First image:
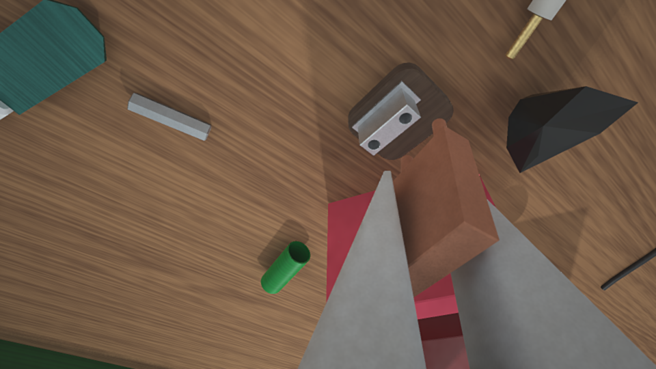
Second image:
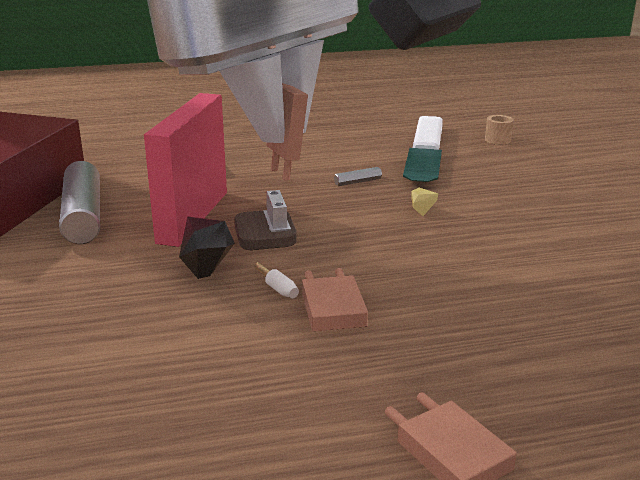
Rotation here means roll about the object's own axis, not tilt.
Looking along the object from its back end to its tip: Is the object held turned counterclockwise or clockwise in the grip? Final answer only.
clockwise
